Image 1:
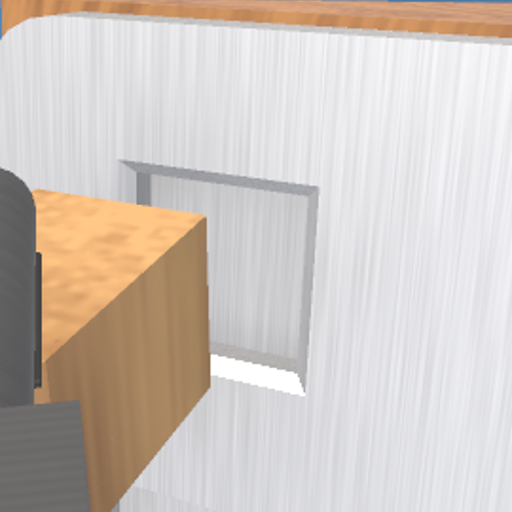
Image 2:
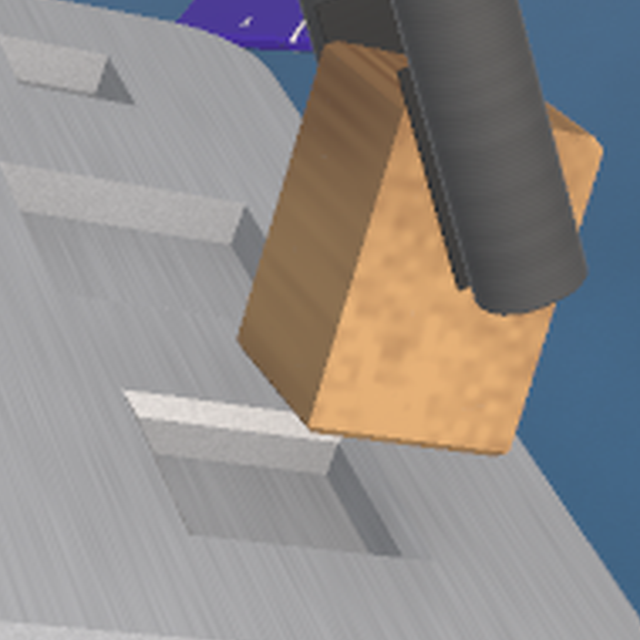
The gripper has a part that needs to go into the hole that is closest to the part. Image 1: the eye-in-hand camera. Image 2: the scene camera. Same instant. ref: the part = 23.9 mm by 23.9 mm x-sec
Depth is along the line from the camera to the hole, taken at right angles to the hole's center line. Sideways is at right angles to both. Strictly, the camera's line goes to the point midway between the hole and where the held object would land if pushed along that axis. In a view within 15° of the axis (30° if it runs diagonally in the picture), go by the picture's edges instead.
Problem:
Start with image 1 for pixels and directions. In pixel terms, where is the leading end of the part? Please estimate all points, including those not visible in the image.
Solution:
(127, 284)

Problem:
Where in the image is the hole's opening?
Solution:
(209, 276)

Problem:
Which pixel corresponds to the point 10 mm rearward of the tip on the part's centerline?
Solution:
(87, 319)

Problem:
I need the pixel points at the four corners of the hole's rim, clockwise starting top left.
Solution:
(129, 175), (303, 200), (291, 379), (128, 342)

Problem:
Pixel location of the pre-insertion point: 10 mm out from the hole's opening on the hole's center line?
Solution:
(177, 299)

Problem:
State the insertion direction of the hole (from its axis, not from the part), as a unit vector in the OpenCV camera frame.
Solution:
[0.46, -0.27, 0.84]

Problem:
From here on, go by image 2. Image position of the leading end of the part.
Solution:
(367, 403)

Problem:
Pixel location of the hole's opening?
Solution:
(276, 474)

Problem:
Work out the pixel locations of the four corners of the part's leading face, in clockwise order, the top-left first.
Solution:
(244, 352), (419, 377), (494, 456), (310, 432)

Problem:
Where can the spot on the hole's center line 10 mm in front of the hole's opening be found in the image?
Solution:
(306, 394)

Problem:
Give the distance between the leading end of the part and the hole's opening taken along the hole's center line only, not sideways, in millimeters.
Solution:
10

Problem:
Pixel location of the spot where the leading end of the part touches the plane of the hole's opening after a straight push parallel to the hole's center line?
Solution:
(336, 485)

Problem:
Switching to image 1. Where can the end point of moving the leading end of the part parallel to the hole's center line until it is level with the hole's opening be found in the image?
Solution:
(163, 260)

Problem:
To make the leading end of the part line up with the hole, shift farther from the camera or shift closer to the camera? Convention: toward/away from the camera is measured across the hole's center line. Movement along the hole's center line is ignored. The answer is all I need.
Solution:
Closer

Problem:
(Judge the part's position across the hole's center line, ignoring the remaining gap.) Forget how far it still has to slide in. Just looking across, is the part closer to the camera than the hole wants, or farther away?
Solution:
farther away

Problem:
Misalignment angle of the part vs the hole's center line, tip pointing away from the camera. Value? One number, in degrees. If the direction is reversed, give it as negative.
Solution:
-5.0

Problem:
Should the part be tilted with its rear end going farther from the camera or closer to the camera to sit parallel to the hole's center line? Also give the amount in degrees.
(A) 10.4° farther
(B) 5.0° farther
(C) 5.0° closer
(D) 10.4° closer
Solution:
C

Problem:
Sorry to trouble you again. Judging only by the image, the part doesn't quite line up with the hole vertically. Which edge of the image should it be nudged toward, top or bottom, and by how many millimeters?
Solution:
Bottom, 5 mm

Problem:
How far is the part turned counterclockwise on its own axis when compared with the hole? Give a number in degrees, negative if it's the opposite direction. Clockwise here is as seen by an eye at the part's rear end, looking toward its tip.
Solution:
0.0

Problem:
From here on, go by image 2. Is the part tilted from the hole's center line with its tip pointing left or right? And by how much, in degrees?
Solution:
3.6° right

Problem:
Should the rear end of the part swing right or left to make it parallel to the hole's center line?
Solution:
Right

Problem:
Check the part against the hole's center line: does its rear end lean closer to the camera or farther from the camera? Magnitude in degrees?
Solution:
6.9° farther
